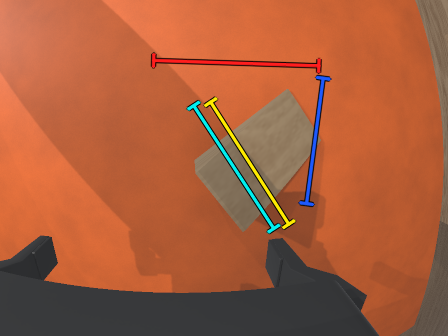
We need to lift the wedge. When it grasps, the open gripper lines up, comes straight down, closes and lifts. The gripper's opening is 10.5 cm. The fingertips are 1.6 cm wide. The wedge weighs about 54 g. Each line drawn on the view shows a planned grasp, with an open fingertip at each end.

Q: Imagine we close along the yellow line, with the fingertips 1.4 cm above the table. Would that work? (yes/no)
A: yes
